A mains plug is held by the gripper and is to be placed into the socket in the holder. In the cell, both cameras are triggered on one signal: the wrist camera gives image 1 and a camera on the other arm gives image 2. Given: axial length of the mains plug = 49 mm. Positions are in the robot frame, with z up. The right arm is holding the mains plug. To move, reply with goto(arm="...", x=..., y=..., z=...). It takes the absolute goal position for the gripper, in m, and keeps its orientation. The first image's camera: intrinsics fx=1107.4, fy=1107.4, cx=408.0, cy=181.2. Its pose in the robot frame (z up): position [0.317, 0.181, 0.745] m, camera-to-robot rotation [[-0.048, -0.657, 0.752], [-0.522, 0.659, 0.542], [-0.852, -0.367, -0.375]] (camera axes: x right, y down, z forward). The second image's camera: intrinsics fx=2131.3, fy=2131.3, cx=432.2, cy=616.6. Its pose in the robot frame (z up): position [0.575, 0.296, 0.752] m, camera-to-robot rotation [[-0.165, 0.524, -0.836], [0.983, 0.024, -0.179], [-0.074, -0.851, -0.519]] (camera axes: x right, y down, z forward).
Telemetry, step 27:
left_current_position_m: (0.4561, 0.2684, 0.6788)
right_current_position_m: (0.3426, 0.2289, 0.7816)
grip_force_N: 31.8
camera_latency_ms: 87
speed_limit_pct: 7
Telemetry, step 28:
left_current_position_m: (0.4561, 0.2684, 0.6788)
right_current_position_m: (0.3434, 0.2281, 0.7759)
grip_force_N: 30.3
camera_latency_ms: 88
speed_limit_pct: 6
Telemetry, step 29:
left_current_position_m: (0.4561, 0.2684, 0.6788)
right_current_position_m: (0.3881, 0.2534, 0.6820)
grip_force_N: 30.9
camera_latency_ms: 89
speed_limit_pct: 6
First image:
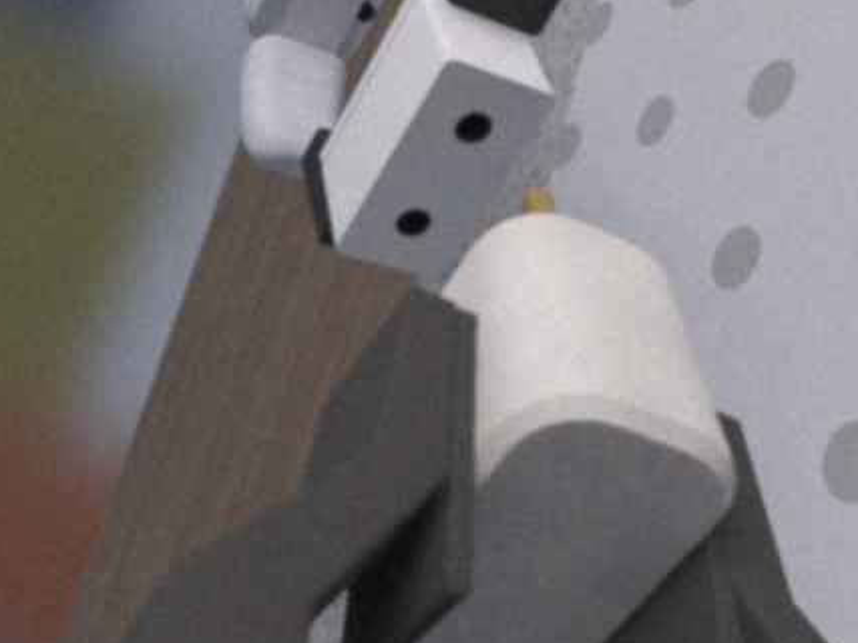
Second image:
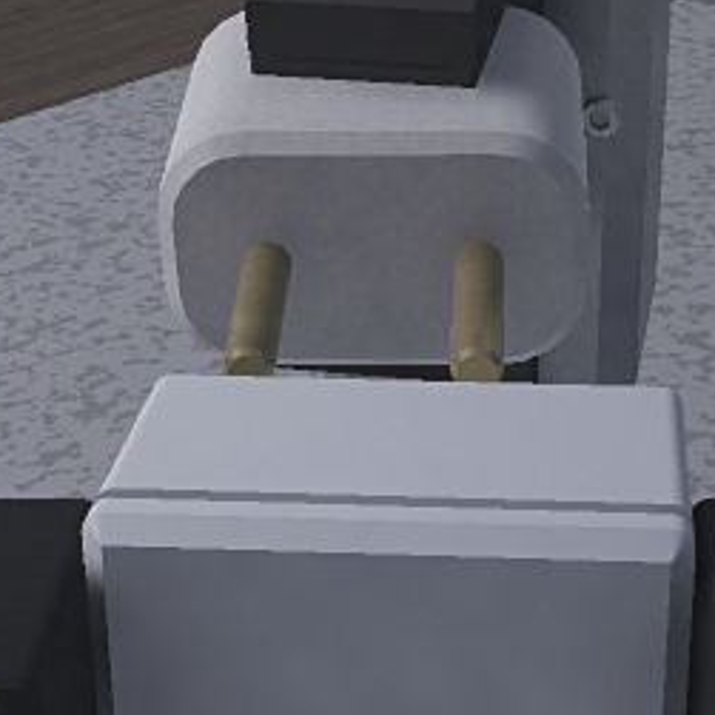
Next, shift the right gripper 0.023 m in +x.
goto(arm="right", x=0.4111, y=0.2534, z=0.6820)
